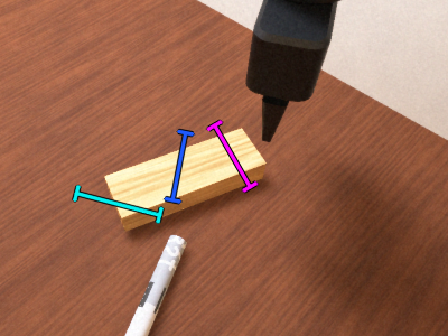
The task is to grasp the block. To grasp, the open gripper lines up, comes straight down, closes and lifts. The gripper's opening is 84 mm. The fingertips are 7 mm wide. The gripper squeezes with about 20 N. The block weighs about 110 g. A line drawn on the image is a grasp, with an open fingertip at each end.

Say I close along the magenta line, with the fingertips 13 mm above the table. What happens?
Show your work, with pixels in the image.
Open fingertips: (214, 125) and (250, 186)
Way in: clear.
The fingers overlap it by 12 mm from their tips.
Width at the pads: 49 mm
Once gripped, the pads press on it about 5° from head-on.
Weight: about 110 g
Center of mass: (186, 177), 52 mm horizontally from the middle of where it's gripped
The pads can hold that.
Answer: It's held firmly, and lifts cleanly.
